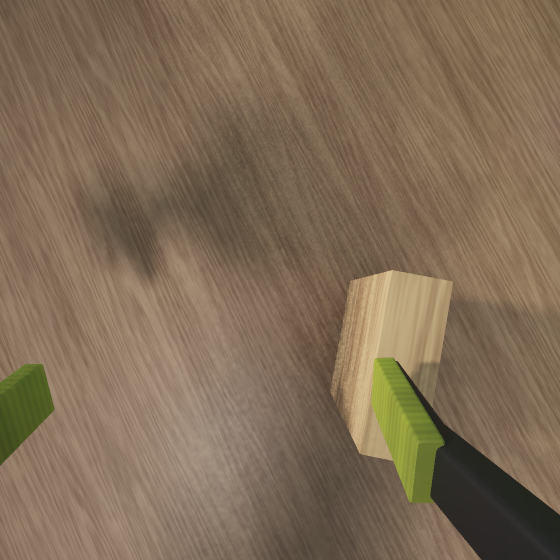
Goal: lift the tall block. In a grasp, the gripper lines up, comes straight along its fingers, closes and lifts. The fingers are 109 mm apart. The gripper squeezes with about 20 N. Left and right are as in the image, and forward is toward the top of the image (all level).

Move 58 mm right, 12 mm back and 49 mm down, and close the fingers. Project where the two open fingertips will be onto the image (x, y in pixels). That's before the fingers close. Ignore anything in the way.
(239, 387) and (468, 383)

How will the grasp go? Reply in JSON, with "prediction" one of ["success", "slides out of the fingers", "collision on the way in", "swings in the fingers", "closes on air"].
{"prediction": "success"}

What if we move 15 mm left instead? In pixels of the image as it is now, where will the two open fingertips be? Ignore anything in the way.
(6, 386) and (326, 381)

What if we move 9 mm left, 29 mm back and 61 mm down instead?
(112, 412) and (324, 409)

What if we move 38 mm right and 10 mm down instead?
(172, 380) and (471, 375)

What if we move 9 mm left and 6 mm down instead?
(36, 383) and (341, 378)

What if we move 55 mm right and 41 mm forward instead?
(212, 265) and (533, 258)

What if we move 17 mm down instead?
(80, 375) and (360, 370)
